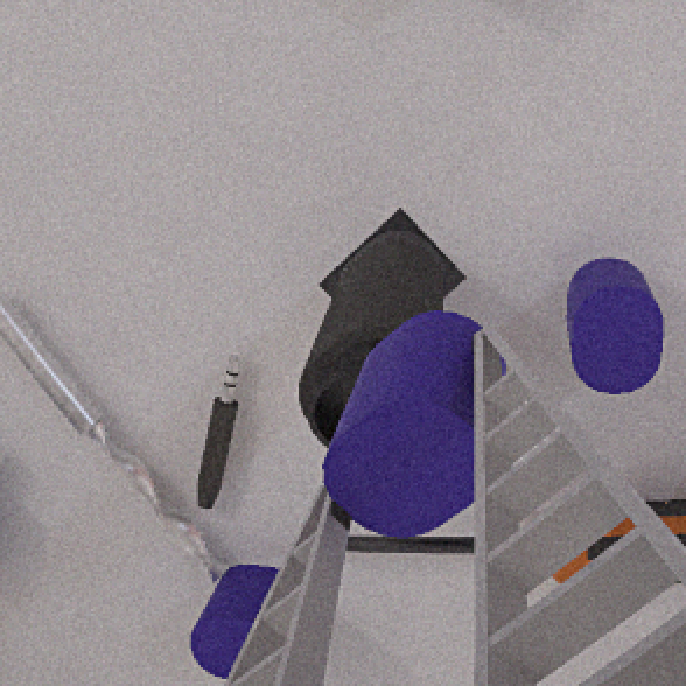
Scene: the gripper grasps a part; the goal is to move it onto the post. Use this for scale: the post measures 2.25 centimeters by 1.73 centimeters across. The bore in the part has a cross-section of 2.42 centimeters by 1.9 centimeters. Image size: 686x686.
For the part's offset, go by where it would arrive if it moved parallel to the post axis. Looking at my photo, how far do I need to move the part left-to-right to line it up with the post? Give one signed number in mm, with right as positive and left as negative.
-11.8 mm

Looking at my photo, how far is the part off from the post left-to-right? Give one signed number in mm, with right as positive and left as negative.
+11.8 mm

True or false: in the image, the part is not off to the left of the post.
True

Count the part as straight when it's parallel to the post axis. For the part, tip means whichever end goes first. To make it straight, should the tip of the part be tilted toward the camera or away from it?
The tip should be tilted 8° away from the camera.

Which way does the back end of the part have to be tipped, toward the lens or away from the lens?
Toward the lens

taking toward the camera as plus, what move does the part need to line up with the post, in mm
-12.4 mm

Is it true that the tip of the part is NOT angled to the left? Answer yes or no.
yes
